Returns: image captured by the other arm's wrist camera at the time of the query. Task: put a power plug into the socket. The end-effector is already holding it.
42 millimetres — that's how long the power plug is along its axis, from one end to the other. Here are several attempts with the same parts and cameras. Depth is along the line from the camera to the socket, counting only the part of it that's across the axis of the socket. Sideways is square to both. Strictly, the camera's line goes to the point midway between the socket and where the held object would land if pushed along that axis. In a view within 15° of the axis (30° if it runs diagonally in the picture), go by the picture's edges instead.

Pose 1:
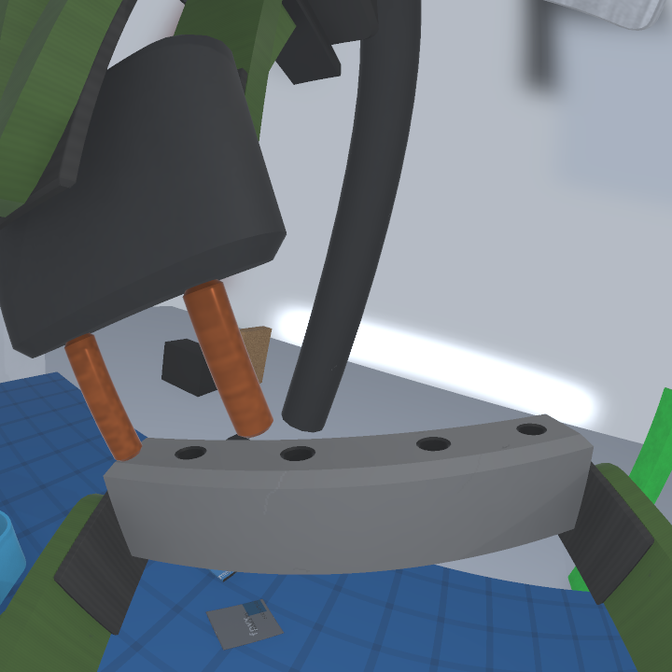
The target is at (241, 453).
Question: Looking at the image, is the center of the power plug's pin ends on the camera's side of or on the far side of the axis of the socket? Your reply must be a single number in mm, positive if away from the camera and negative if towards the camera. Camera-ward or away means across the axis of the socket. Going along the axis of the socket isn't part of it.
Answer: -14.4
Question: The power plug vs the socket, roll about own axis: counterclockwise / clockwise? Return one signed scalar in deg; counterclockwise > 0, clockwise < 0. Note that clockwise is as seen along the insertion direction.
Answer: -3
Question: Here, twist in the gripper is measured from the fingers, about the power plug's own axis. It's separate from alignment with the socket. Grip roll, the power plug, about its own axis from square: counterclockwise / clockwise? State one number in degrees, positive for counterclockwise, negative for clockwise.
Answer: 13
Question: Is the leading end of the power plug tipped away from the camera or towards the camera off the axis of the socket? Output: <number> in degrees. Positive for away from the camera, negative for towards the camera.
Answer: 1
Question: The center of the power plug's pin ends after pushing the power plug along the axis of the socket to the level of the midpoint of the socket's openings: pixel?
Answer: (199, 505)

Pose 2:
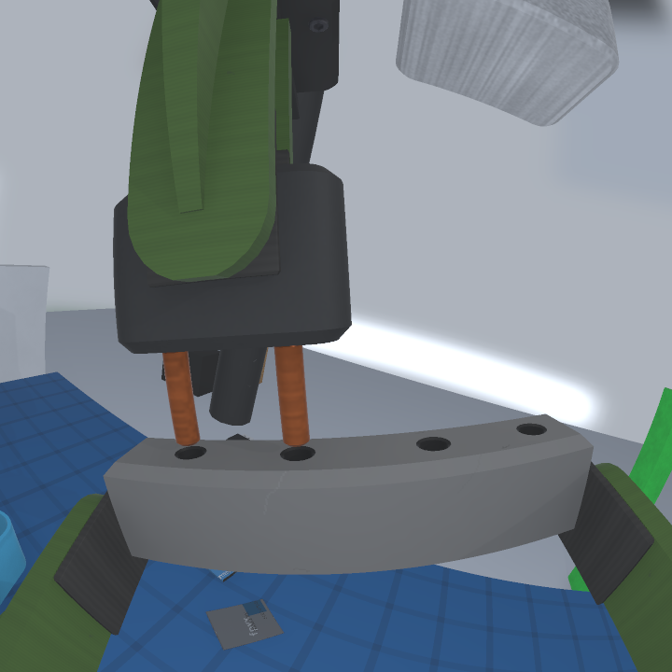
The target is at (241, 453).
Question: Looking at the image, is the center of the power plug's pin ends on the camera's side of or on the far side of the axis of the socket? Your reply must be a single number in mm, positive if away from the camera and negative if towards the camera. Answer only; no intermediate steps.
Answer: 0.0
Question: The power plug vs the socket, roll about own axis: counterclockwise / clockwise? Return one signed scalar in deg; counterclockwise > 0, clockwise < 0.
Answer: 0
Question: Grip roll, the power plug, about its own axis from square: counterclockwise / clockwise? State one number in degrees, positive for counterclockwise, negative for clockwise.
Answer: 0
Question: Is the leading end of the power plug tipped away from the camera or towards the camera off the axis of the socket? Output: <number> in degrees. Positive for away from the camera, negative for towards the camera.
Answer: 0
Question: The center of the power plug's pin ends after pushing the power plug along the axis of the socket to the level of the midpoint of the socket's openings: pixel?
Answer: (241, 453)

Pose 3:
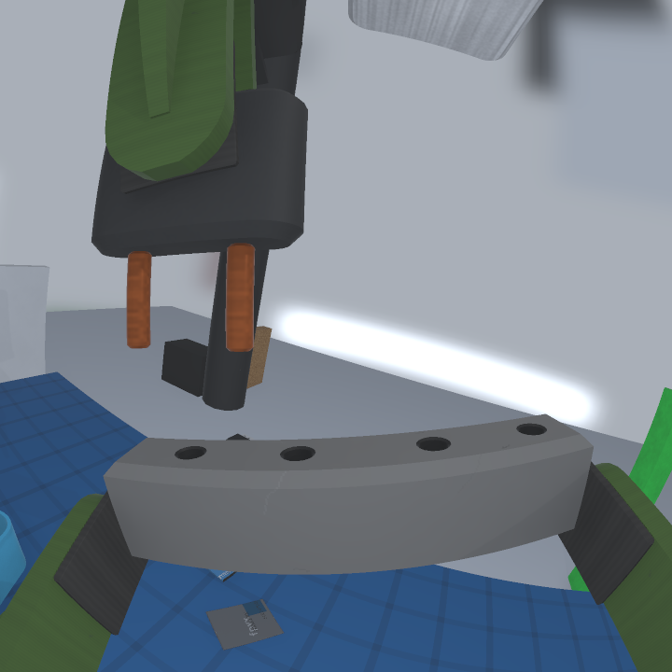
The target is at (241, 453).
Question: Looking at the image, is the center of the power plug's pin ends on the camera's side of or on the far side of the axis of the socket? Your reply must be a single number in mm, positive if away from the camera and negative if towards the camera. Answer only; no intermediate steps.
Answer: 3.2
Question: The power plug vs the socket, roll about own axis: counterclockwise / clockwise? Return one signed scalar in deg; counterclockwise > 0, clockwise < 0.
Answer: -2
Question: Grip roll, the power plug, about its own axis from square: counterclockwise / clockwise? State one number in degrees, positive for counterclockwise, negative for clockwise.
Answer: -4
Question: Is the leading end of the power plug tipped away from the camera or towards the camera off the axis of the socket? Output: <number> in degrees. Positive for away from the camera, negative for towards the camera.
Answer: -1
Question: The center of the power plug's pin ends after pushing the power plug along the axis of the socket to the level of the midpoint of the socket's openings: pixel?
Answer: (200, 452)

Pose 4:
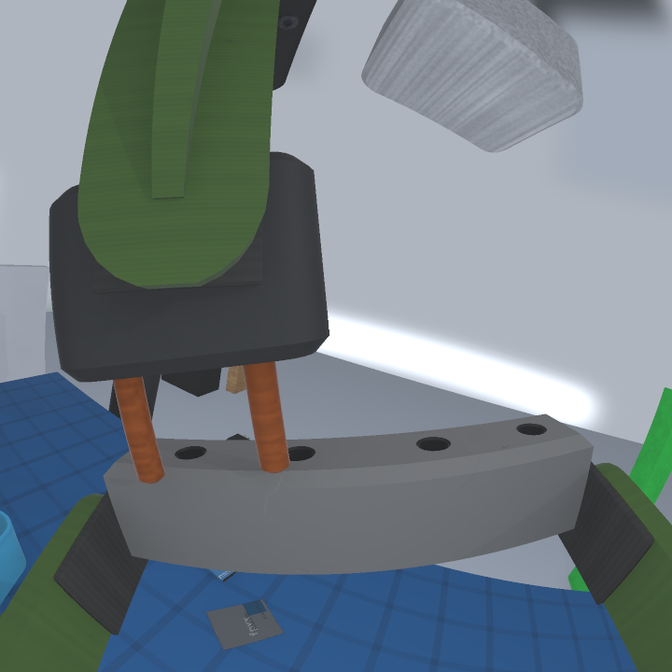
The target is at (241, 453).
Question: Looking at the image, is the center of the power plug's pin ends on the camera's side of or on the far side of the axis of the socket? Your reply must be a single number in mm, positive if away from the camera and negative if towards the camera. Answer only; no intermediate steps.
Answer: -7.4
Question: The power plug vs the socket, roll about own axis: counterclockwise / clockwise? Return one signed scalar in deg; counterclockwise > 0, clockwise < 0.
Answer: 11
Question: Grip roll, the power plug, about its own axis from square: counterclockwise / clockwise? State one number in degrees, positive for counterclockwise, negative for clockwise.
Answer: -7
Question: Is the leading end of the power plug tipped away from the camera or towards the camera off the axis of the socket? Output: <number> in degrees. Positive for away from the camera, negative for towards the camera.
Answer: 0
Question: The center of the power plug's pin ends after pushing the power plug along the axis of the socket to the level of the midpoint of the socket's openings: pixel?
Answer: (212, 478)

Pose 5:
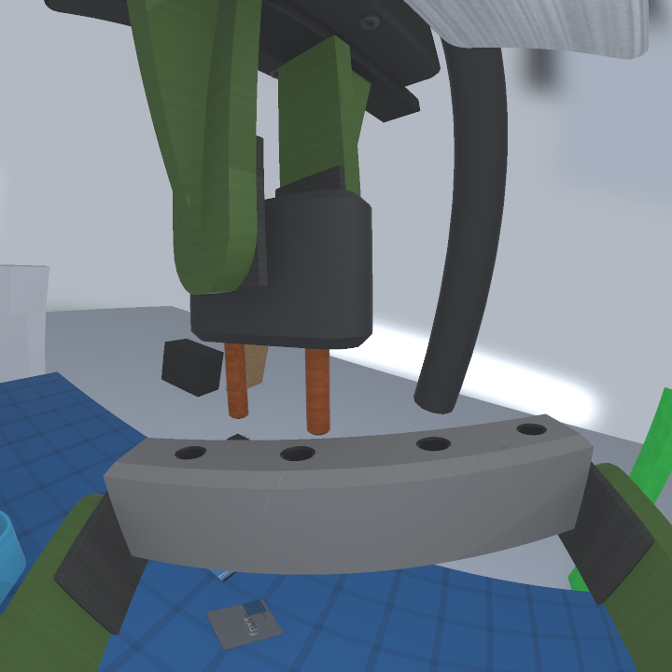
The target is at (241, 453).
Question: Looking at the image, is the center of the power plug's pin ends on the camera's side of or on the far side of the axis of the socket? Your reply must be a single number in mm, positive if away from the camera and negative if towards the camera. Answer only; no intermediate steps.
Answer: 11.1
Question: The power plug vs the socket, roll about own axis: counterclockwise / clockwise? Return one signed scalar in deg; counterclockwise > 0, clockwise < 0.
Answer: -24
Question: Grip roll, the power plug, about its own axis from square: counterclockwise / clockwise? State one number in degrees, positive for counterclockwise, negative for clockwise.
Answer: 15
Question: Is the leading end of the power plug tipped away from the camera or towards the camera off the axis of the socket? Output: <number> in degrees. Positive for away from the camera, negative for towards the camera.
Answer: 1
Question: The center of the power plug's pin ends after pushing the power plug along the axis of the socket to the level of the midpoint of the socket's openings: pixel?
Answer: (276, 427)

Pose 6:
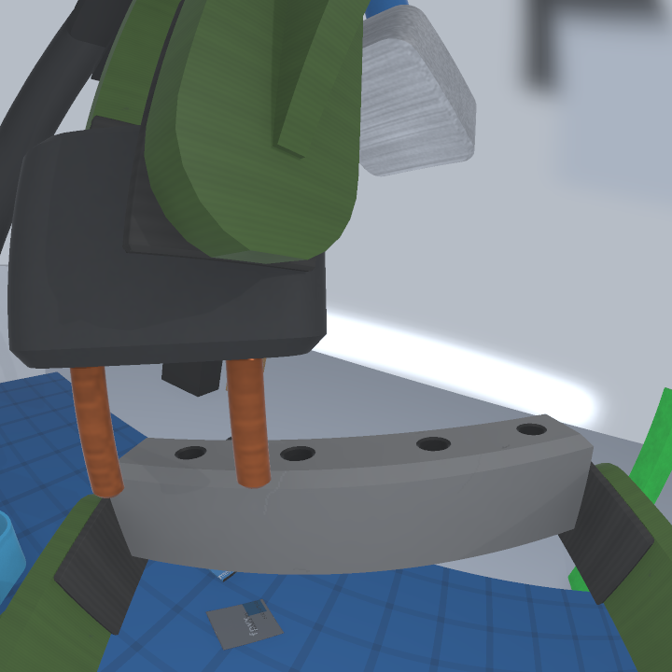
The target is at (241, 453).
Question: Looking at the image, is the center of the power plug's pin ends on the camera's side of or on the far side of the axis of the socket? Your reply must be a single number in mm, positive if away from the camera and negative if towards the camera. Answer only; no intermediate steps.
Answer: -14.3
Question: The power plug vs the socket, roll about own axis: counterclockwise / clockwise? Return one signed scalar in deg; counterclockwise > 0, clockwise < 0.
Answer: 21
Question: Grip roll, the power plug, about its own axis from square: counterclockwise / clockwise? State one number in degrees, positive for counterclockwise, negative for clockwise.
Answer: -32
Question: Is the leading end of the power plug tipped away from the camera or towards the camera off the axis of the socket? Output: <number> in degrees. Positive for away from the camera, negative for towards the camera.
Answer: -1
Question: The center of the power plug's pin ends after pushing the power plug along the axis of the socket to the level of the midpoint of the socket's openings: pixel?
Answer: (185, 507)

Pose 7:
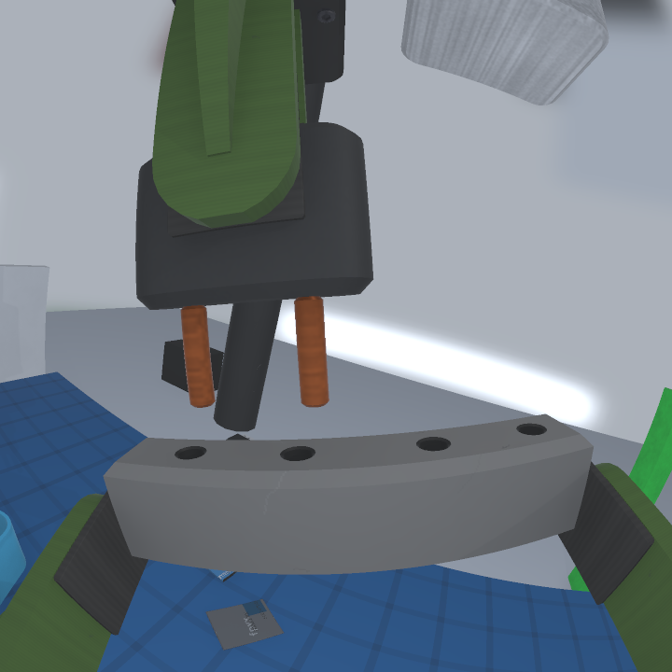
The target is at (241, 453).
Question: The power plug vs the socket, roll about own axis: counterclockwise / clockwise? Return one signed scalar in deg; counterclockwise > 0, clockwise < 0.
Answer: -4
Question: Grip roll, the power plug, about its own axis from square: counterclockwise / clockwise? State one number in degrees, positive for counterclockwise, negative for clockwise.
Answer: -4
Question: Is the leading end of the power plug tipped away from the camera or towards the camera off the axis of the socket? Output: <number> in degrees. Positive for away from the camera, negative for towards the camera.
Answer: -1
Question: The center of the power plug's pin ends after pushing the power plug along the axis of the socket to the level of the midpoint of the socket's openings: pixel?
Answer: (262, 453)

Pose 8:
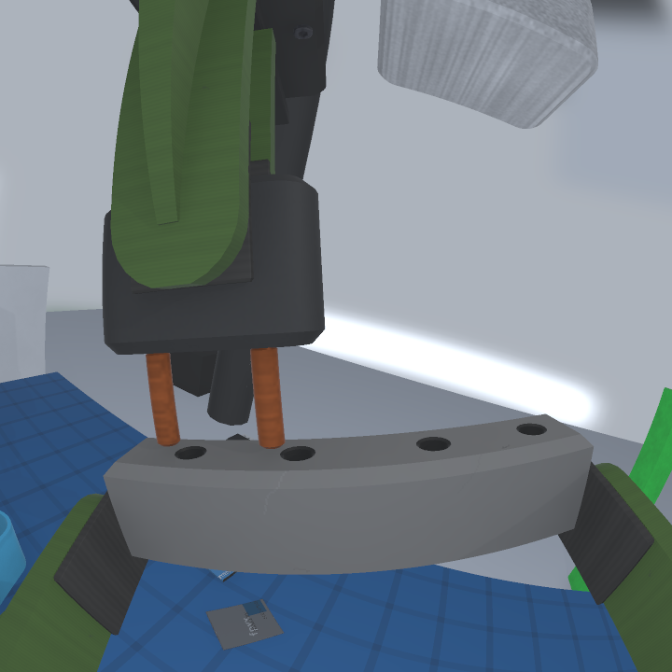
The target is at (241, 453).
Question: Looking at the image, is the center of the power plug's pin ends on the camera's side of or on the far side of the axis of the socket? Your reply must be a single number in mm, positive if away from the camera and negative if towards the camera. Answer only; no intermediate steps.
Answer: 1.6
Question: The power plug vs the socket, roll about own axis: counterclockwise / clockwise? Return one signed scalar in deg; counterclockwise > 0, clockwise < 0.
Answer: 0
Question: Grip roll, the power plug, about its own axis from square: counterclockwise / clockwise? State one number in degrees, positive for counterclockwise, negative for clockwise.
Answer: 0
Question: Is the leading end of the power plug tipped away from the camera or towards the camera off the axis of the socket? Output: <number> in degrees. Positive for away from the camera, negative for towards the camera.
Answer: -3
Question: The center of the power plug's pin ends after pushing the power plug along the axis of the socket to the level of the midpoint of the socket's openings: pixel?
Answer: (219, 452)
